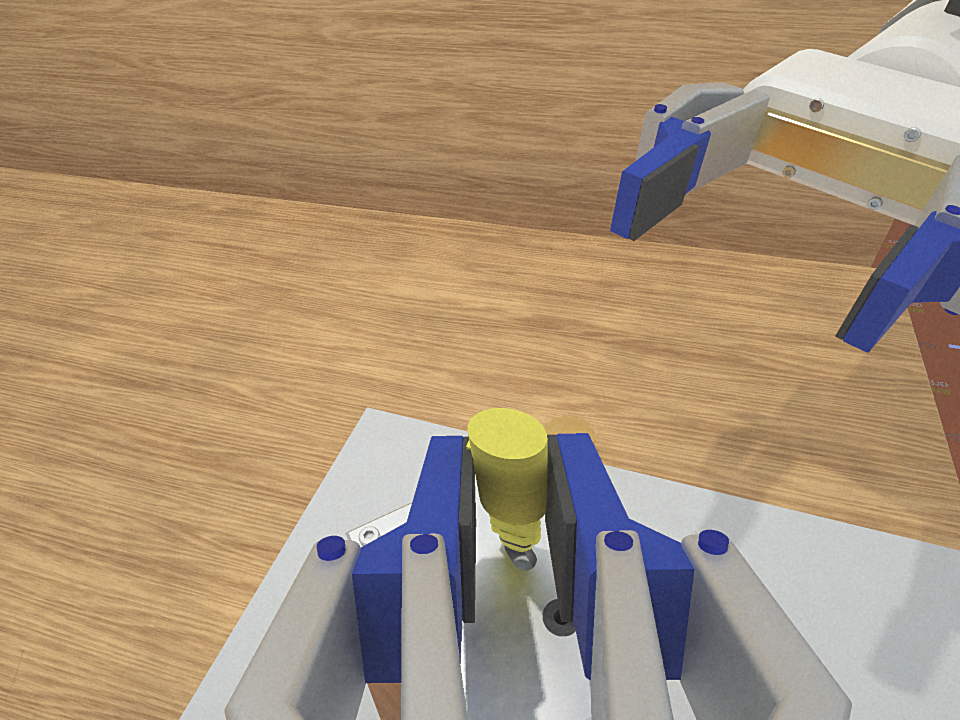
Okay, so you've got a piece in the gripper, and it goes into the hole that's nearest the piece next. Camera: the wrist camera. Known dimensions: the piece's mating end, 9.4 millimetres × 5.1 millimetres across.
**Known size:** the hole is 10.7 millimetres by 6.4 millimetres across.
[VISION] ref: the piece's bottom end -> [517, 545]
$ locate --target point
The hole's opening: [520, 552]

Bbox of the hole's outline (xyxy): [504, 535, 536, 570]
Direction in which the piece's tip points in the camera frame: [0.09, 0.63, 0.77]

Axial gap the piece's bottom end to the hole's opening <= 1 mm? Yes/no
Yes
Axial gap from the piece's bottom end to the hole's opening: 0 mm
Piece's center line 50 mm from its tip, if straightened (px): [517, 427]
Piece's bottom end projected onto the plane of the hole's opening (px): [517, 545]

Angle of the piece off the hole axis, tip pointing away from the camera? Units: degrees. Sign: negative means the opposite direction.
+5

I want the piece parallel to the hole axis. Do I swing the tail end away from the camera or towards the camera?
Away

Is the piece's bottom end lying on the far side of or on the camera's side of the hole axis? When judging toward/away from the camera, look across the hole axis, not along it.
Far side

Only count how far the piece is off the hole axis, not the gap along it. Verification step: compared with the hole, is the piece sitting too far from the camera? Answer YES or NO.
YES

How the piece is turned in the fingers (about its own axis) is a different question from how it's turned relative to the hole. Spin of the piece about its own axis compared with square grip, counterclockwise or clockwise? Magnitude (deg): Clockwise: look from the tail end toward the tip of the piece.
Clockwise, 21°

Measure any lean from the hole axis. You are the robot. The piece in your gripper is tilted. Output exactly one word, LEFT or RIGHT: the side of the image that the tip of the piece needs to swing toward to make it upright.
LEFT

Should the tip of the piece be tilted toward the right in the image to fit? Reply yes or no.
no

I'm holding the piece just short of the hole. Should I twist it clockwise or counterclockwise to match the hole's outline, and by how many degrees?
Clockwise, 41 degrees.

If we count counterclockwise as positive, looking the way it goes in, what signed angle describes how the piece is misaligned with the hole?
41°
